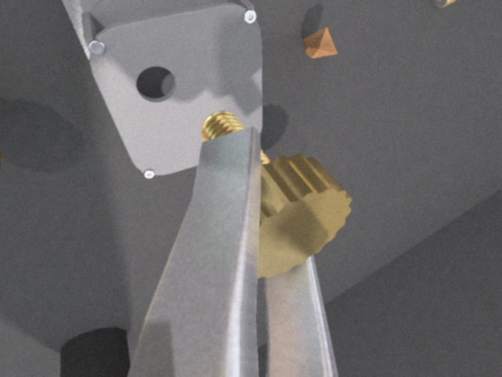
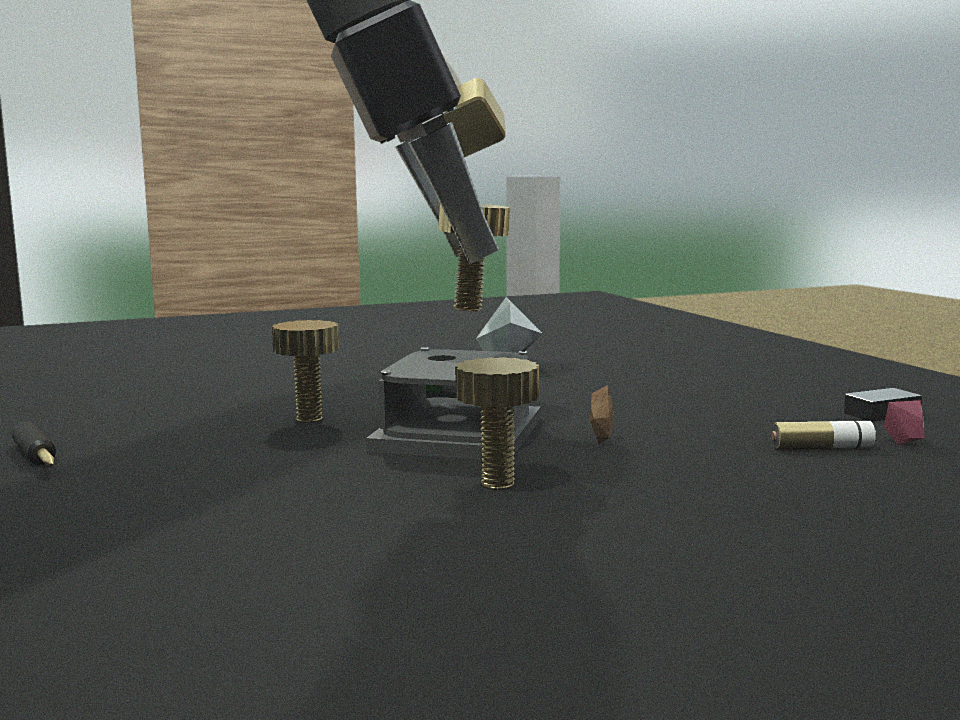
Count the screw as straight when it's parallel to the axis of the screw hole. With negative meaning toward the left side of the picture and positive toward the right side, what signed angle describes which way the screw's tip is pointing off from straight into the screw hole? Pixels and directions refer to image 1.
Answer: -5°

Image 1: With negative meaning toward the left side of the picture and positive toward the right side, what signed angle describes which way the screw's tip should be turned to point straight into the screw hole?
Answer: +5°

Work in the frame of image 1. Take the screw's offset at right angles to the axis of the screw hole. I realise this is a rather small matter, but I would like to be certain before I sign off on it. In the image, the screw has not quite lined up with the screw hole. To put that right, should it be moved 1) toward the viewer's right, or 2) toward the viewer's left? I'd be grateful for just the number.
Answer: 2

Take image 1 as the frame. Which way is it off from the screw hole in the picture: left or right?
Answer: Right

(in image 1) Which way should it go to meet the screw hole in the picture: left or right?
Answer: Left

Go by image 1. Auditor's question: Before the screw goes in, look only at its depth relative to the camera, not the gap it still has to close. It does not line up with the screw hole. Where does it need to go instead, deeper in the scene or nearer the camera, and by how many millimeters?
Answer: Nearer the camera, 9 mm

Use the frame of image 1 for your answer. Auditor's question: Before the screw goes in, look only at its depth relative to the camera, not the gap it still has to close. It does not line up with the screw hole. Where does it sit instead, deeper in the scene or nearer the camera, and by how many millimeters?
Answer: Deeper in the scene, 9 mm

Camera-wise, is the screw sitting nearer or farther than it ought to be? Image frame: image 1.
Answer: farther
